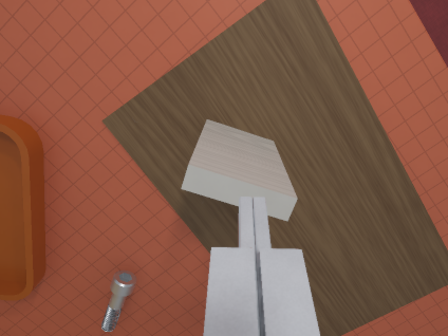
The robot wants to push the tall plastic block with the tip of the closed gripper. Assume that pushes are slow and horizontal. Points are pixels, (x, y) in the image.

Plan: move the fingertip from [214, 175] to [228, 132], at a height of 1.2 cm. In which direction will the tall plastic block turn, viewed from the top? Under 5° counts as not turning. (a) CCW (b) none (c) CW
c
